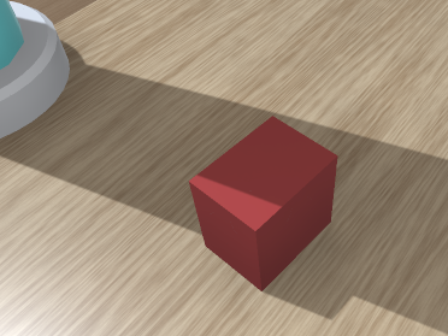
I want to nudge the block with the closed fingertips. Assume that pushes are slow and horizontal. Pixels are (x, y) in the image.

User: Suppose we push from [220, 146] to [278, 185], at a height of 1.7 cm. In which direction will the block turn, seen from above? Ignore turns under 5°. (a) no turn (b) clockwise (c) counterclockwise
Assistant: b
